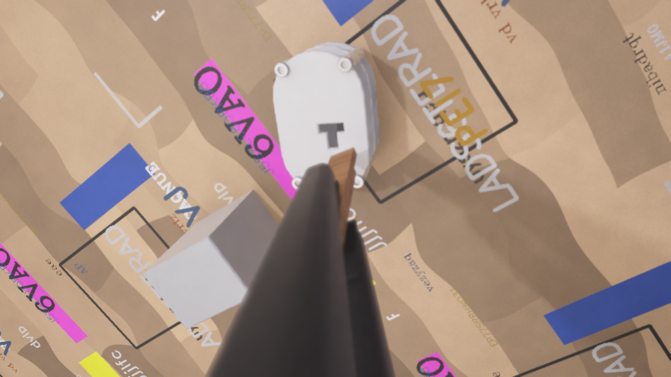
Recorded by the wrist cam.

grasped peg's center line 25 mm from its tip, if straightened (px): (331, 189)
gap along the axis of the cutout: 10.4 mm

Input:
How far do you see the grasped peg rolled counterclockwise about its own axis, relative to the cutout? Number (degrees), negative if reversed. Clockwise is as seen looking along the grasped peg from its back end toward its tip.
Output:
+18
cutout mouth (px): (331, 136)

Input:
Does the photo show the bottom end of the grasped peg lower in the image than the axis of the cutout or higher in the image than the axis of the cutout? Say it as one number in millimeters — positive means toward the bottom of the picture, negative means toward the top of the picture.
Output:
+6.1

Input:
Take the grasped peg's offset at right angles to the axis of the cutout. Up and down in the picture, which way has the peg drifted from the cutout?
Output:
Down
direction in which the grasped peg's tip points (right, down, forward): [0.10, -0.35, 0.93]
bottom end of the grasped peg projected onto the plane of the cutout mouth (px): (352, 153)

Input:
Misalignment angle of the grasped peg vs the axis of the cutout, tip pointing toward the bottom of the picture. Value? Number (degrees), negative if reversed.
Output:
+2

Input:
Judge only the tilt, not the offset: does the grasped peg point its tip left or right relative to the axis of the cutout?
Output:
left

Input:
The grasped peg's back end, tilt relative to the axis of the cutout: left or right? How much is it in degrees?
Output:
right, 7°
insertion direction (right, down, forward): [0.21, -0.37, 0.90]
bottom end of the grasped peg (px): (347, 162)
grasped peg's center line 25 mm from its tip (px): (341, 187)
